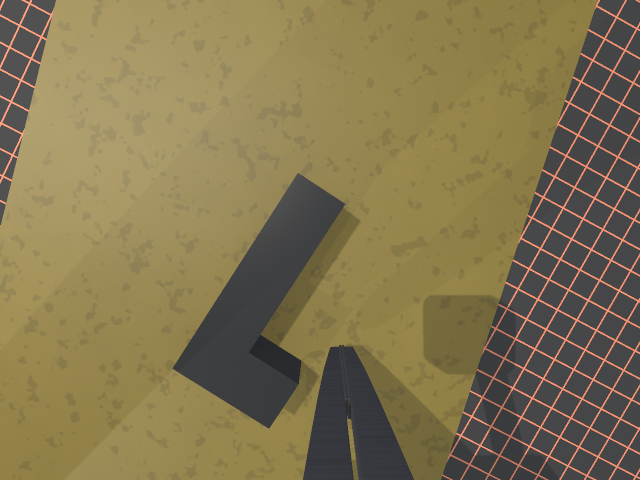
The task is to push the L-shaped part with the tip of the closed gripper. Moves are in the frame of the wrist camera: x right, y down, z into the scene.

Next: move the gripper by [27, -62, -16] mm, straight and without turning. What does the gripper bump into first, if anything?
Nothing

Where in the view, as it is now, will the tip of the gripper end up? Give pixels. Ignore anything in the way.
[405, 226]
